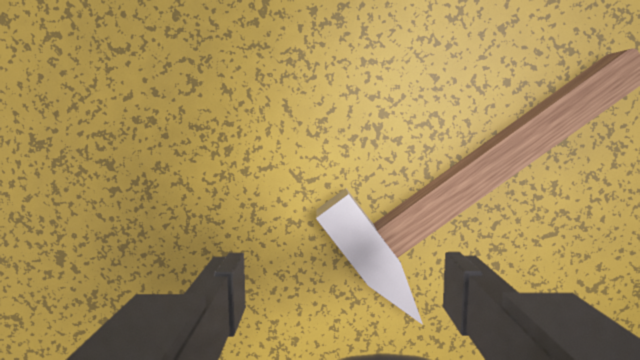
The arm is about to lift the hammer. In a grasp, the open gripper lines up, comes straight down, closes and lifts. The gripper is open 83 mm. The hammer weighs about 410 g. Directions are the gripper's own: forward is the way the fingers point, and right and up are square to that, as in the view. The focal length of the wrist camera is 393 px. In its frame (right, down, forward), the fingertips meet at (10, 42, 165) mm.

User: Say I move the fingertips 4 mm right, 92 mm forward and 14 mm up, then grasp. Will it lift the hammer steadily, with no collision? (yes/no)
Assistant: no

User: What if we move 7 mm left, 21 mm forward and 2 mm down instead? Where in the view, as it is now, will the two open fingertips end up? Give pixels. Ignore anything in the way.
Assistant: (239, 267) and (415, 266)

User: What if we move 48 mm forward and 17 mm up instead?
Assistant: (260, 213) and (416, 213)

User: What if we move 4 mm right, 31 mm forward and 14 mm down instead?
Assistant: (265, 283) and (430, 282)

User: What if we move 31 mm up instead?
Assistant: (242, 207) and (446, 207)
